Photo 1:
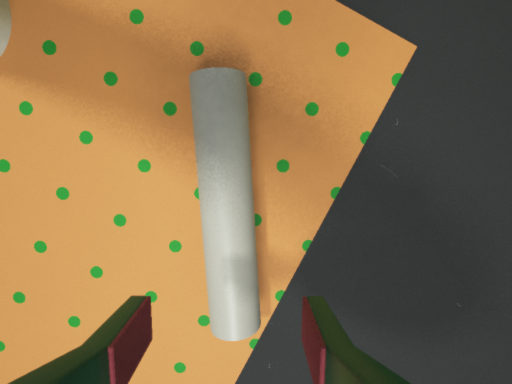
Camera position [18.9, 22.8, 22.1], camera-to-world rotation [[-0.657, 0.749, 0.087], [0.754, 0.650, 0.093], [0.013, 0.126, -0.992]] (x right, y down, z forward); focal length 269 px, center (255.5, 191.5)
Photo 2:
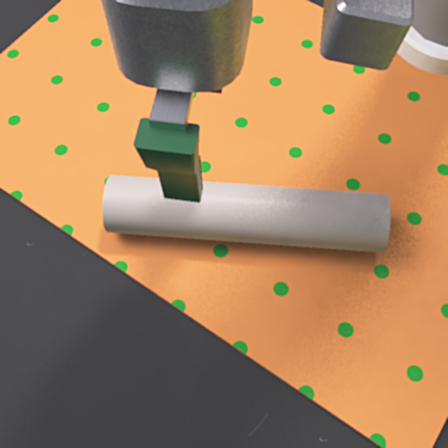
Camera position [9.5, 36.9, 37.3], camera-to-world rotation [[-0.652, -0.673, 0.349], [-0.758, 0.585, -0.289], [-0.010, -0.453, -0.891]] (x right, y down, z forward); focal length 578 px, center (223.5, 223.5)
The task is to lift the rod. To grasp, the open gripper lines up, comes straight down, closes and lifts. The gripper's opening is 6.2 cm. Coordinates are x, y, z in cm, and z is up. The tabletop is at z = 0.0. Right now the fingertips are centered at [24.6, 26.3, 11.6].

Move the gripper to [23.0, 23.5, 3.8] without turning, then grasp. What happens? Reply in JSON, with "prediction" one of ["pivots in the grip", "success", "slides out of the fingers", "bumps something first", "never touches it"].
{"prediction": "slides out of the fingers"}

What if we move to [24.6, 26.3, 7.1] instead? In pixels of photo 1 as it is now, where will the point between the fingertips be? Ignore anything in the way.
[234, 271]

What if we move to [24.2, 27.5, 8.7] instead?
[255, 293]

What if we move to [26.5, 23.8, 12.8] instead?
[138, 331]

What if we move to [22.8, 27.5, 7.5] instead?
[270, 265]
